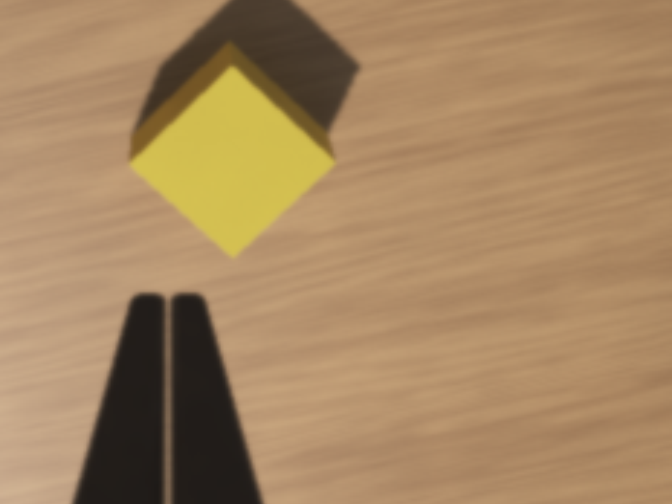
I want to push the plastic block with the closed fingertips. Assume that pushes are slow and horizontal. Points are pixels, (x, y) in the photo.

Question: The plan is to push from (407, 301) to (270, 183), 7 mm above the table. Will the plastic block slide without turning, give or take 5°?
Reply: Yes.
